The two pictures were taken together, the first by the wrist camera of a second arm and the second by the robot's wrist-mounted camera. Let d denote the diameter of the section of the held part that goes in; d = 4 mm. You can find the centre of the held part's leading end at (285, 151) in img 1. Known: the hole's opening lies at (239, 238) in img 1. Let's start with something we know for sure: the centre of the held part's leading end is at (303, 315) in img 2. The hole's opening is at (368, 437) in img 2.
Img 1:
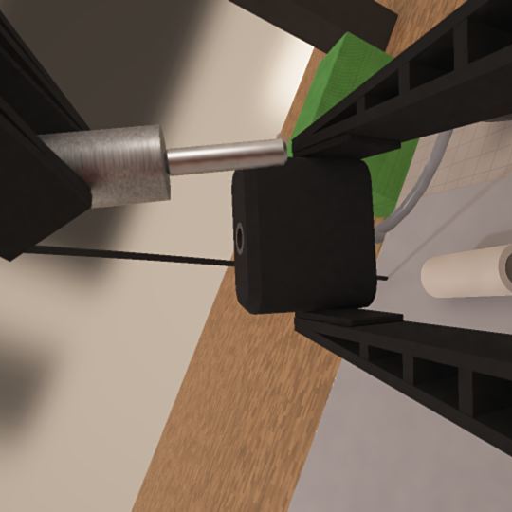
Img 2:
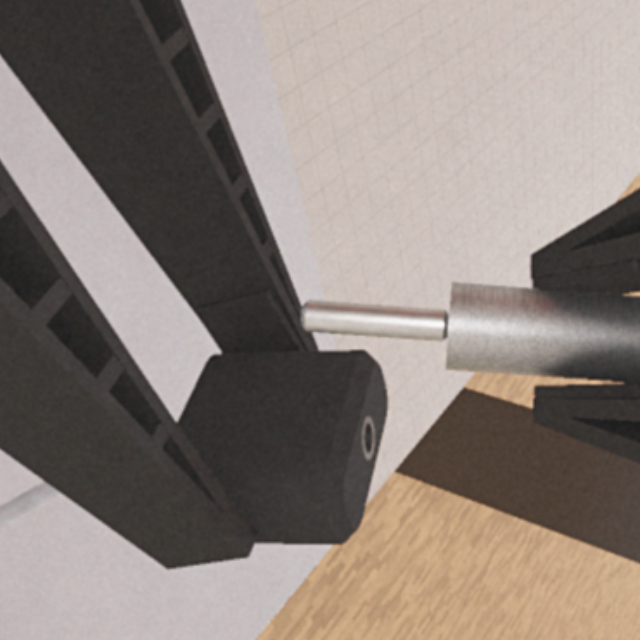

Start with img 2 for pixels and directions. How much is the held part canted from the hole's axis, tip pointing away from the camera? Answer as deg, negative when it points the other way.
-11

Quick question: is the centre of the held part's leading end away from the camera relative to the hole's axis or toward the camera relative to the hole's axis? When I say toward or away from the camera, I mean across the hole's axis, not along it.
Toward

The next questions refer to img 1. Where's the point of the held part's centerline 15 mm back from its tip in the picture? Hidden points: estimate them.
(185, 161)

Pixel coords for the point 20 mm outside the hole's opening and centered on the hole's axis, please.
(144, 240)

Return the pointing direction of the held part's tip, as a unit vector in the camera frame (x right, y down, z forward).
[0.99, -0.11, 0.09]

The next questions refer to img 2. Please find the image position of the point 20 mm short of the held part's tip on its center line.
(464, 327)

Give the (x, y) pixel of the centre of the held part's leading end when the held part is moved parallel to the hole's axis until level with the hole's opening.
(300, 315)

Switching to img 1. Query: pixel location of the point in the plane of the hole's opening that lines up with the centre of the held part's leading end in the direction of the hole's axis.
(288, 151)
